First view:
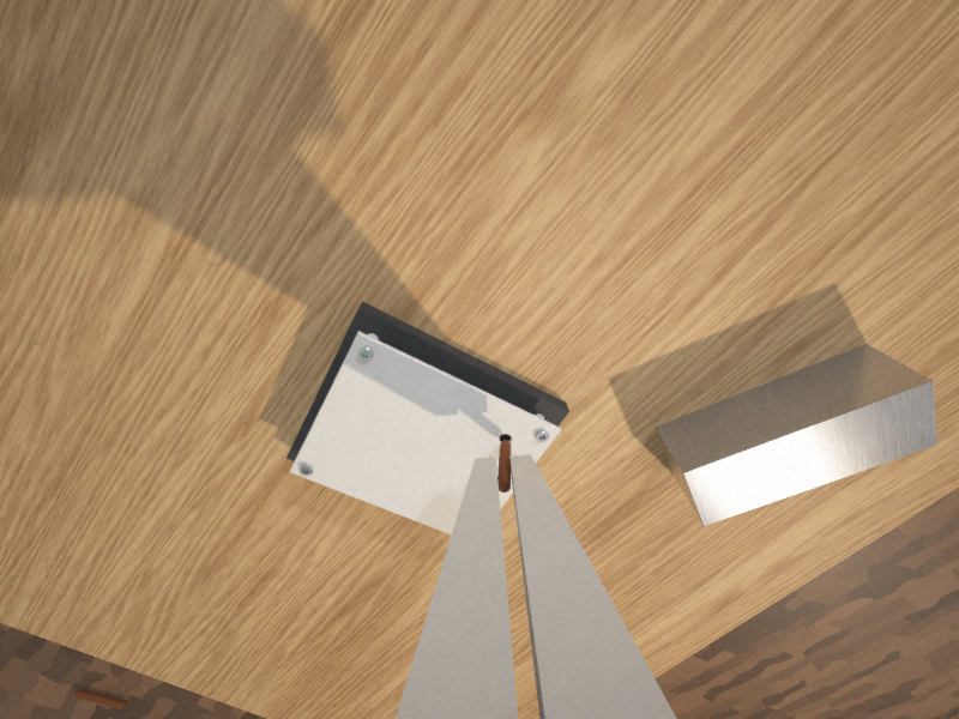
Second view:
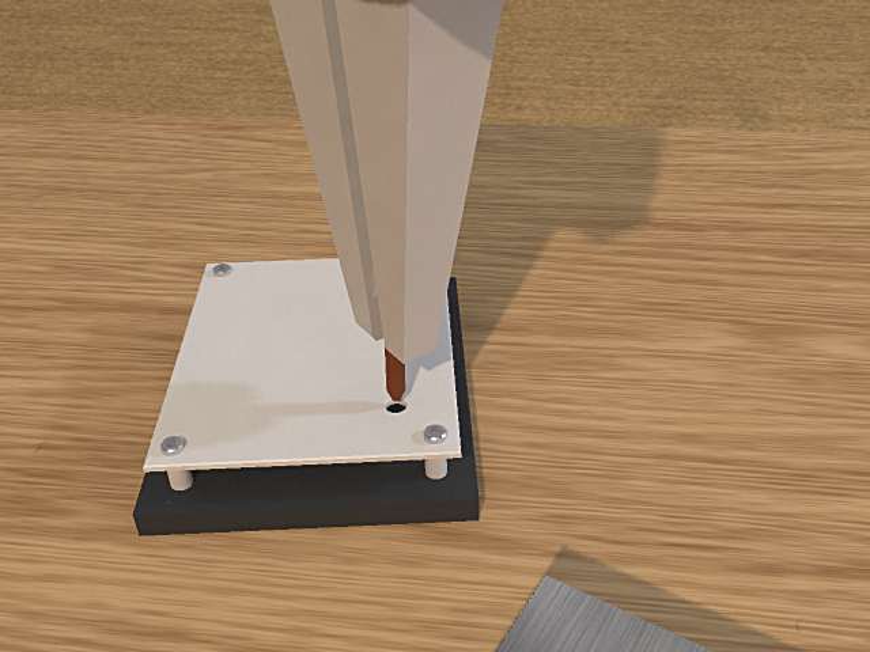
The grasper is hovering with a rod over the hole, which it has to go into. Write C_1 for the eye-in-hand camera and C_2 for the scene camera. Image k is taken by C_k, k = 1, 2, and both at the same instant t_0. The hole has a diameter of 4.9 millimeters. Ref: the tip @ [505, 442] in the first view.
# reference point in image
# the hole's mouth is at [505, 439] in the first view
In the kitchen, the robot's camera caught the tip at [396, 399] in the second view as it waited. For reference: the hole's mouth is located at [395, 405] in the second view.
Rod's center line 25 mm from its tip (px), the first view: [504, 482]
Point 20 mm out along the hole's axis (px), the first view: [509, 474]
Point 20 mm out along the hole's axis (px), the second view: [391, 335]
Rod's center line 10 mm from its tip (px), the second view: [395, 361]
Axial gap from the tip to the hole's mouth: 1.8 mm
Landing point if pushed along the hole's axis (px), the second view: [396, 404]
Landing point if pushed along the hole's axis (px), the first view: [505, 439]

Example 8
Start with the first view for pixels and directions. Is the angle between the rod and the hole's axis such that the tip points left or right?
Right

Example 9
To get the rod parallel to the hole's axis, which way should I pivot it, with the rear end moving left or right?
Right

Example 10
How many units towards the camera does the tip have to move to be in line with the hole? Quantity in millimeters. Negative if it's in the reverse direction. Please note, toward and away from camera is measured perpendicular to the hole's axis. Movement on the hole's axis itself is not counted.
-0.2

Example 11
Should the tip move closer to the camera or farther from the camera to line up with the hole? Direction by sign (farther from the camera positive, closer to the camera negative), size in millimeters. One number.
0.2

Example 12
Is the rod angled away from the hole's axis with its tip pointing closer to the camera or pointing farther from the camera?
Farther
